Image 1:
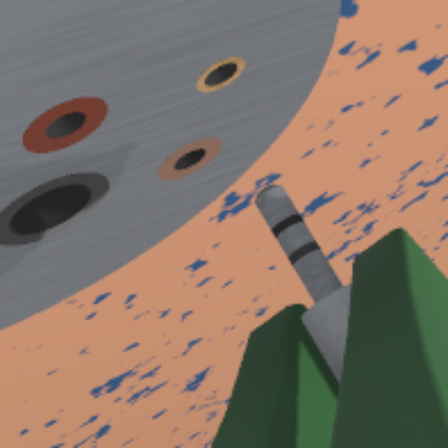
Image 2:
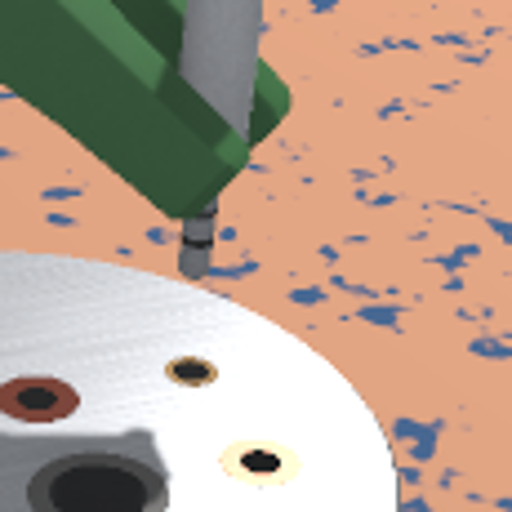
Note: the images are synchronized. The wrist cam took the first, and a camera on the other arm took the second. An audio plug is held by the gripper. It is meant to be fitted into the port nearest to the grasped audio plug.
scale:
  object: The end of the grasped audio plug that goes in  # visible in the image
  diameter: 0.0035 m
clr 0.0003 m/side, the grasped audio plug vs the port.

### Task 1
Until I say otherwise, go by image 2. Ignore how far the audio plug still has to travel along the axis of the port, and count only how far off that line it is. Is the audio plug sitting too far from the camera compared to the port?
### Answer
No
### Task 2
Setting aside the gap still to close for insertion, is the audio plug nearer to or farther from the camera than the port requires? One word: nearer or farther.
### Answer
nearer
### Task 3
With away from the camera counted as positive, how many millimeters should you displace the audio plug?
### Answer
2.2 mm
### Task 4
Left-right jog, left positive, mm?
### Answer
-0.7 mm
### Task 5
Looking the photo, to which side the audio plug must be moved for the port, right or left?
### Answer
Right
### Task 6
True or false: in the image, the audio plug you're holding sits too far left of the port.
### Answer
True
